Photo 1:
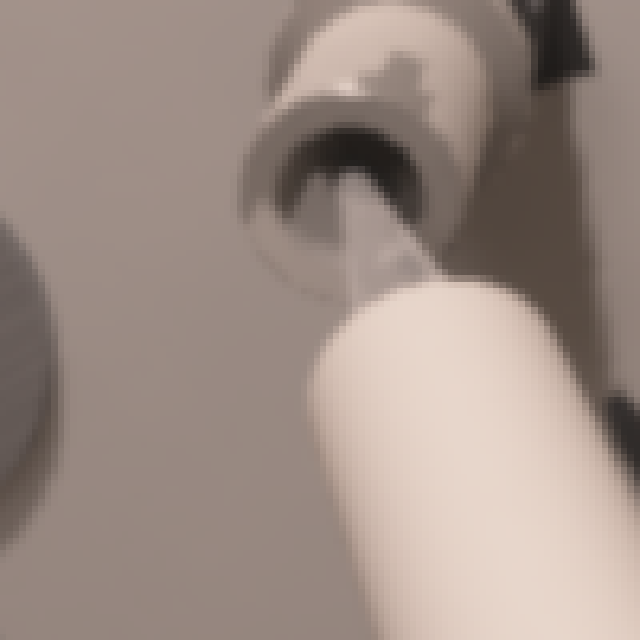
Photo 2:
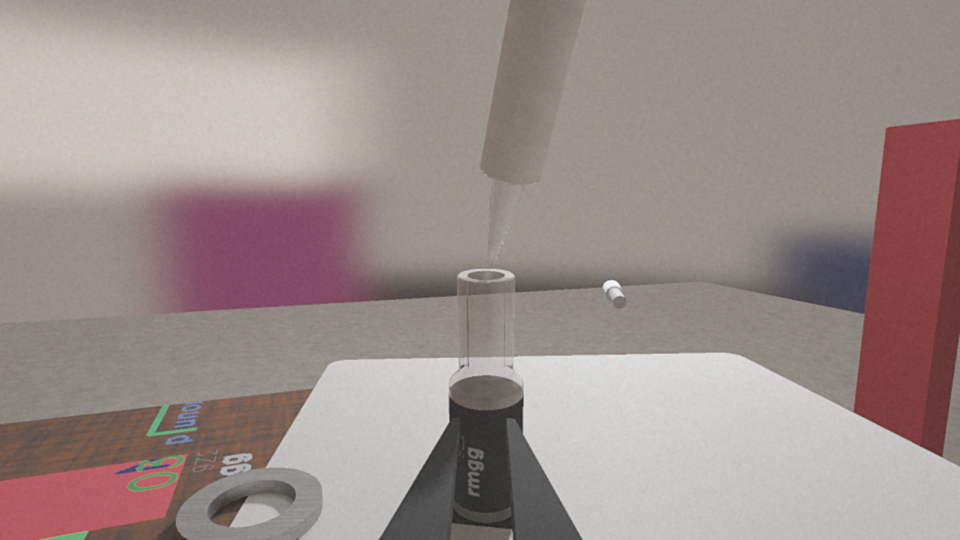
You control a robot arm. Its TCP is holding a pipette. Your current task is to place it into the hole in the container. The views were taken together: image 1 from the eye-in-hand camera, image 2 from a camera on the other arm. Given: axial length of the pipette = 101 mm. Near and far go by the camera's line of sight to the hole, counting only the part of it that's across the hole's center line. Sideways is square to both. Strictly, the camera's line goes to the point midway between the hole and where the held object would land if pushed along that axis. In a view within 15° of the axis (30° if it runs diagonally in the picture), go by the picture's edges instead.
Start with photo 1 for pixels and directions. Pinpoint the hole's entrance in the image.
x=350, y=198
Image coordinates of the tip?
x=352, y=183
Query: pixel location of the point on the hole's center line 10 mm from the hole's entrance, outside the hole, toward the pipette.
x=335, y=233
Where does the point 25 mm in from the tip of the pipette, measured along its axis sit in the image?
x=414, y=338
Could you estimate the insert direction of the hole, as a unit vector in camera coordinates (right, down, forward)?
[0.01, -0.23, 0.97]
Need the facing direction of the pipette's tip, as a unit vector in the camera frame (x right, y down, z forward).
[-0.28, -0.42, 0.87]
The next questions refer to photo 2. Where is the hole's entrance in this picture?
x=486, y=275
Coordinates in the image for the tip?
x=490, y=265
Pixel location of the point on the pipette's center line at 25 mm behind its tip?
x=505, y=195
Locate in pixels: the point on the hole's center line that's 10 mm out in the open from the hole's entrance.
x=485, y=245
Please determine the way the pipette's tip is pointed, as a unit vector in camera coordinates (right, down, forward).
[-0.17, 0.84, 0.52]
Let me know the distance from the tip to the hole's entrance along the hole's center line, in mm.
3 mm
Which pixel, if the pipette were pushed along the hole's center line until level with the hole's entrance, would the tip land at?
x=490, y=273
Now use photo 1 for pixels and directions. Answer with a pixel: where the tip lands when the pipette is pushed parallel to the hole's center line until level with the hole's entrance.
x=357, y=173
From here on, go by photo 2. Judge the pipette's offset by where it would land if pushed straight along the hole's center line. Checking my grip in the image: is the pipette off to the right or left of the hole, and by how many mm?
Right, 1 mm
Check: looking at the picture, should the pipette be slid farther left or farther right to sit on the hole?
Farther left
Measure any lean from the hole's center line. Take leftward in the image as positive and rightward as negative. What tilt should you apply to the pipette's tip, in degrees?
-10°
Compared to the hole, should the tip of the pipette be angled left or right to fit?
Right.
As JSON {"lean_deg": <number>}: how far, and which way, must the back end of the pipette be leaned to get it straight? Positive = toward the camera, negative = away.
{"lean_deg": -18}
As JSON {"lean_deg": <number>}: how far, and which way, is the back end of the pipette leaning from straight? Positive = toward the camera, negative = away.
{"lean_deg": 18}
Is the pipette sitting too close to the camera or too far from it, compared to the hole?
Too far
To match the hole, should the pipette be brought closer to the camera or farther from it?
Closer
